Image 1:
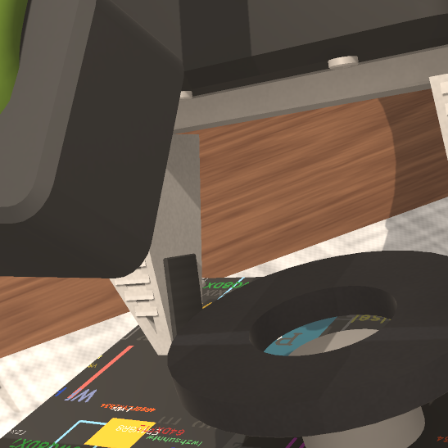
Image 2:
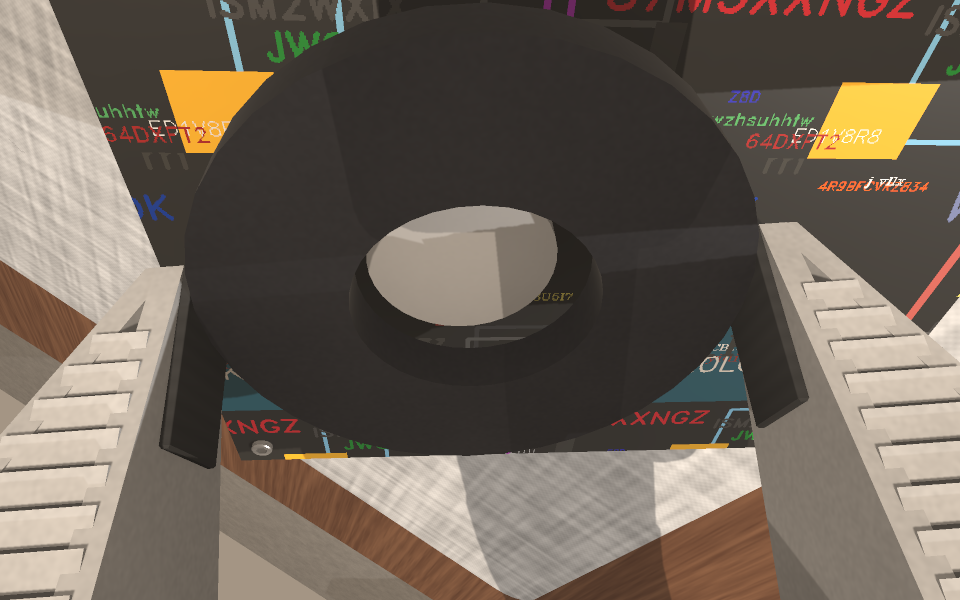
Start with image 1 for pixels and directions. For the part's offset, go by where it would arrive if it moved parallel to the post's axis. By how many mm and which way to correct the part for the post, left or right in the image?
1 mm right
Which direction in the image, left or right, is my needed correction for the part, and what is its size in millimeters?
Right, 1 mm
